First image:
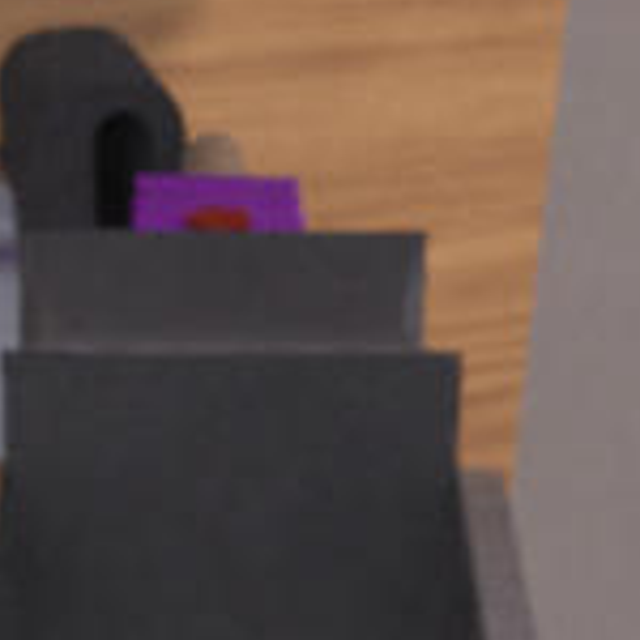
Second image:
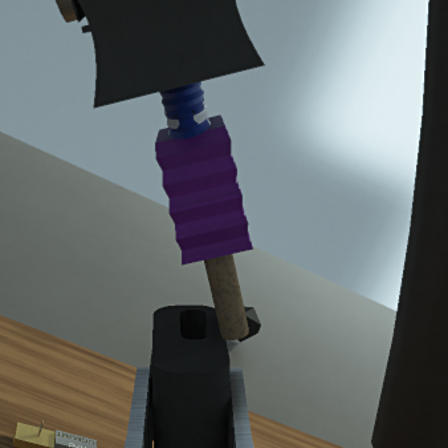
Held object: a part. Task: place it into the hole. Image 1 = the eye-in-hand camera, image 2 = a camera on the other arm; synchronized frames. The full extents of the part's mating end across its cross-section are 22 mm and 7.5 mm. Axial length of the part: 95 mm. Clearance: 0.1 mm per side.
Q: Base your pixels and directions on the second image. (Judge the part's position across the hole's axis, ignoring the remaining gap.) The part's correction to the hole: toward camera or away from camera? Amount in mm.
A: Away from camera, 2.3 mm.

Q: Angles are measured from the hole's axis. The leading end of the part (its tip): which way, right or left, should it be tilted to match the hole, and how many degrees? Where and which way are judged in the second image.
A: Left, 13°

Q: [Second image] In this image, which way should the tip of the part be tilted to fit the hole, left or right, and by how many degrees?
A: Left, 13 degrees

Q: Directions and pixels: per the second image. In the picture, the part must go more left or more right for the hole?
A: More left
